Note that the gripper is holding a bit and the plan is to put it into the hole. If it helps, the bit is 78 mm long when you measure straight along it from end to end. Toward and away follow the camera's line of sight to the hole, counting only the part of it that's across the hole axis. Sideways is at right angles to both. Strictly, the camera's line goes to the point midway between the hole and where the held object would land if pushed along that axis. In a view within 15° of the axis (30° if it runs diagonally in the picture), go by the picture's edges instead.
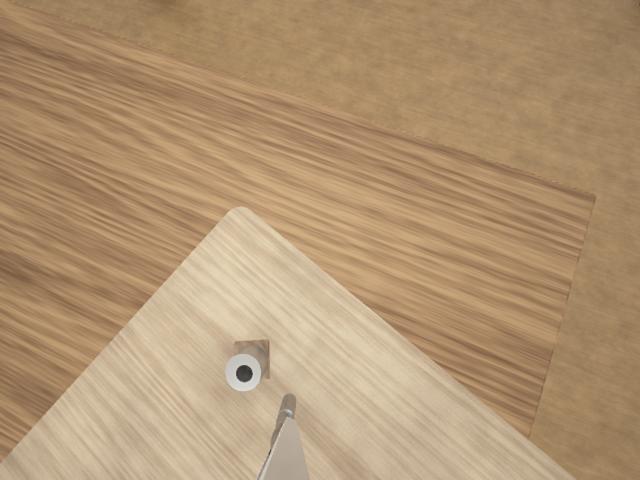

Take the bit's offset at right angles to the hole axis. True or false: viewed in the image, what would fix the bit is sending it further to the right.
False
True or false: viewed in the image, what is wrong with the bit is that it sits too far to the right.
True
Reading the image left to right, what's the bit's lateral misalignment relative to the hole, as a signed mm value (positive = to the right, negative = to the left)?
+32.6 mm
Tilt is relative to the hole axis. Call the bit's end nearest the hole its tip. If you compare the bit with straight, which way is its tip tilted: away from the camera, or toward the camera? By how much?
Away from the camera, 12 degrees
